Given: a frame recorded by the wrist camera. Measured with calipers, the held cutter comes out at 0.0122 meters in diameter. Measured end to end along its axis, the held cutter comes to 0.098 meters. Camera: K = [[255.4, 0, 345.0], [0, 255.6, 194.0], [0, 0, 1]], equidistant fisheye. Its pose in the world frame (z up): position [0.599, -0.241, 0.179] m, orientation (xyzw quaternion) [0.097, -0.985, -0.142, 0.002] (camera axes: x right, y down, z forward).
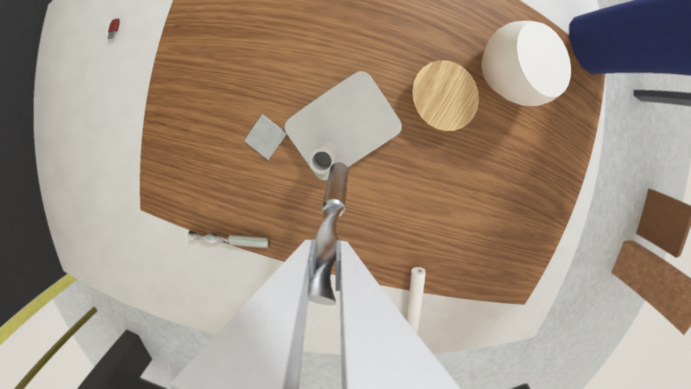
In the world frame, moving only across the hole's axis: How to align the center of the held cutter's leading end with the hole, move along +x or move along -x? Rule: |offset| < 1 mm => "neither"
+x
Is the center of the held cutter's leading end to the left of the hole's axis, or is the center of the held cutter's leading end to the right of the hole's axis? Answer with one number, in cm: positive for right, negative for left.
1.2
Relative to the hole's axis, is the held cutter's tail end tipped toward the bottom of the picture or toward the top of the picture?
down
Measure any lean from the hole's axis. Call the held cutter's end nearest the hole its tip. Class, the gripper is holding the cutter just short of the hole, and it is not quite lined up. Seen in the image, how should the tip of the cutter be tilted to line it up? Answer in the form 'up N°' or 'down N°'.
down 18°
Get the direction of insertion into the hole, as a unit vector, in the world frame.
[0.00, 0.00, -1.00]
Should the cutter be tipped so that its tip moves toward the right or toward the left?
Its tip should move toward the left.
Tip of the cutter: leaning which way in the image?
Right
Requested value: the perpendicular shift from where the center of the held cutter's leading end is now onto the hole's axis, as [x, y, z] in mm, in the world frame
[12.7, -2.8, 0.0]
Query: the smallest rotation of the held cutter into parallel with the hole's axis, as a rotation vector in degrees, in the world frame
[18, 2, 0]
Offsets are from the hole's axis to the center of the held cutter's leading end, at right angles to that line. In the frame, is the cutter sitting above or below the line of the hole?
Below
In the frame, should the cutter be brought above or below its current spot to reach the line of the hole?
Above
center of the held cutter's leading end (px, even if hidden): (339, 169)
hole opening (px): (321, 161)
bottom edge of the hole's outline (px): (322, 170)
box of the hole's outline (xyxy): [312, 151, 331, 170]
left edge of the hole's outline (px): (312, 161)
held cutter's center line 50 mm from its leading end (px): (332, 217)
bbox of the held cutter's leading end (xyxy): [331, 163, 346, 176]
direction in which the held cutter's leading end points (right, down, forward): [0.05, -0.56, 0.83]
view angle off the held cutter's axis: 29°
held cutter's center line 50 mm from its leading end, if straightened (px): (334, 189)
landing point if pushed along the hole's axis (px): (339, 168)
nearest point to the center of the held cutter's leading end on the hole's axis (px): (321, 161)
